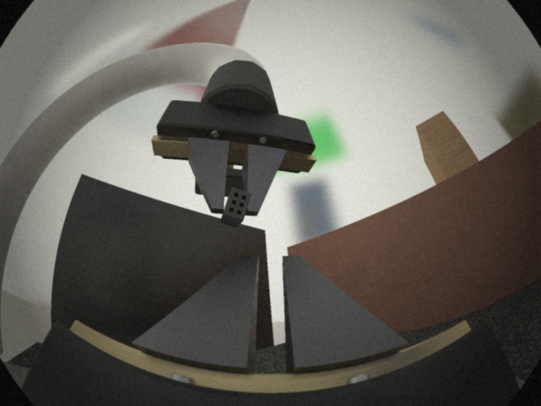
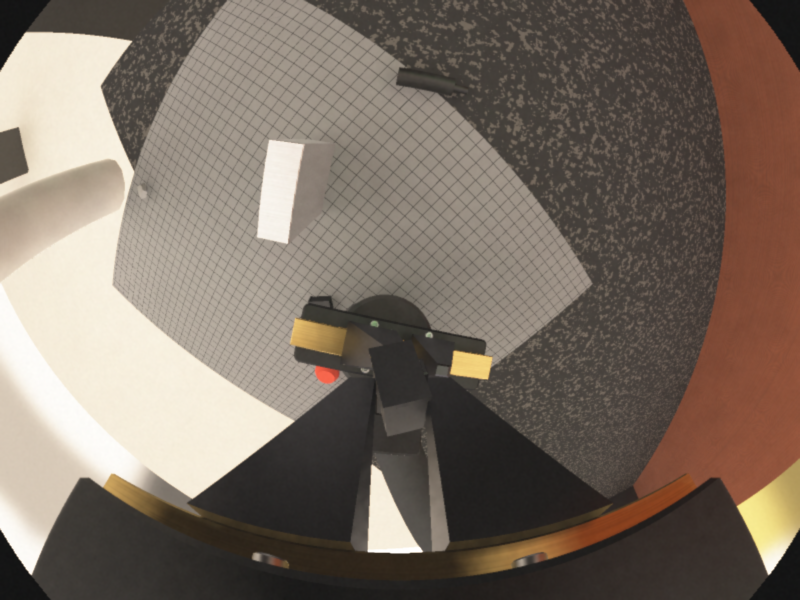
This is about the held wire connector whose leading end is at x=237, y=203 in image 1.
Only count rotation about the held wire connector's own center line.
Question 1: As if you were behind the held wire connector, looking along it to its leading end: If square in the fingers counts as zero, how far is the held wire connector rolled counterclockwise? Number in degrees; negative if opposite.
15
